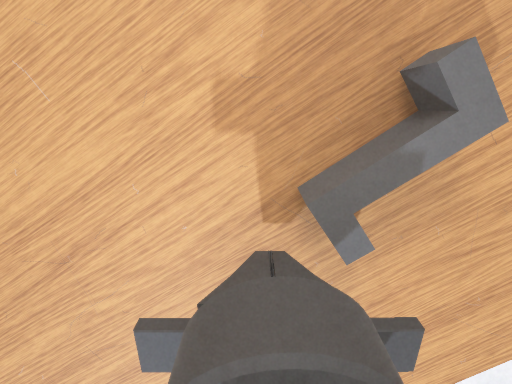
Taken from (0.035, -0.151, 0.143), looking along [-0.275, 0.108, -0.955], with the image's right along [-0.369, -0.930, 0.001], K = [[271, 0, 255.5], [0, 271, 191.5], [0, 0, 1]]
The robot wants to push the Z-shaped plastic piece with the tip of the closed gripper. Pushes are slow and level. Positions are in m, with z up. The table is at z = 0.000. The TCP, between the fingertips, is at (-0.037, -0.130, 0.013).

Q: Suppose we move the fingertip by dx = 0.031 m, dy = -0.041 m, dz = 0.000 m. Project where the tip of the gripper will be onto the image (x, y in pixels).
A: (326, 174)

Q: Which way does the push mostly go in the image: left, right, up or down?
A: up

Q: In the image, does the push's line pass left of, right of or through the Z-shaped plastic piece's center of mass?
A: Left of it

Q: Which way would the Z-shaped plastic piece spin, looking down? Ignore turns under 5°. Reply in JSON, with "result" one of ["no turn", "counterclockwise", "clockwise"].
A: {"result": "clockwise"}

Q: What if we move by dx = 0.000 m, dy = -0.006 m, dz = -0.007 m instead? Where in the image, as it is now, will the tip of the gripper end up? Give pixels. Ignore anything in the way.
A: (279, 243)

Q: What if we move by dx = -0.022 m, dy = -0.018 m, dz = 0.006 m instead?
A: (317, 283)

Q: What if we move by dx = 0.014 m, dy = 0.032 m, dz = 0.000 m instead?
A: (203, 251)

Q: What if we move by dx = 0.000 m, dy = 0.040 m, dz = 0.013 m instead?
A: (197, 292)

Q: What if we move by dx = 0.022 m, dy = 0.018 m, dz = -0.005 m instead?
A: (223, 227)
